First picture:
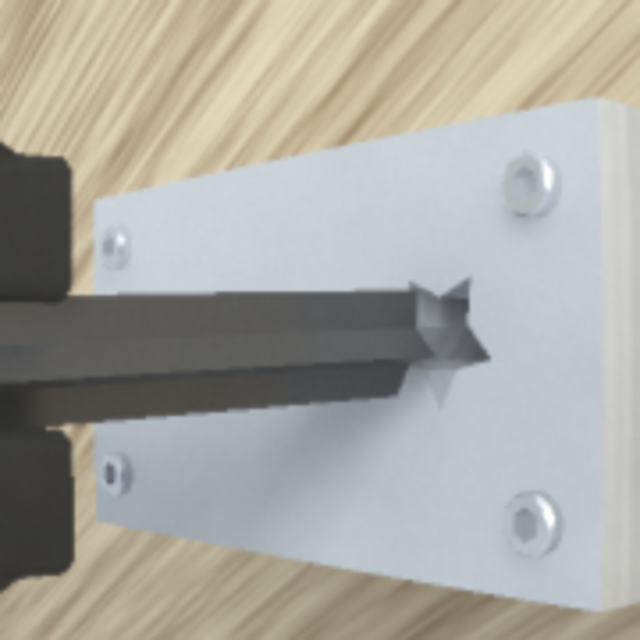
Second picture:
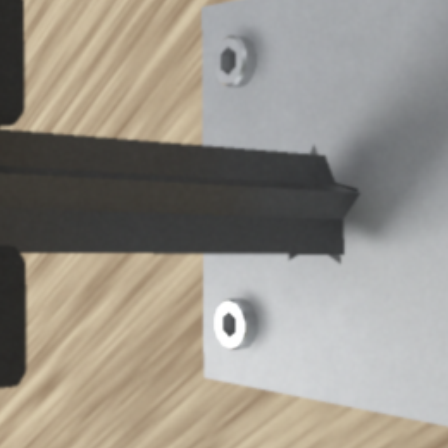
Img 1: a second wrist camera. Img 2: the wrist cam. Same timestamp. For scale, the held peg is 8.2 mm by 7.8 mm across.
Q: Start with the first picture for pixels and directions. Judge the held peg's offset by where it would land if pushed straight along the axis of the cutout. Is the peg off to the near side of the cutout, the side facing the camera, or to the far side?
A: far
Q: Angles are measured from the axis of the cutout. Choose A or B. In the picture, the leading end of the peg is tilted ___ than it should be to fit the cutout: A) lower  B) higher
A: B
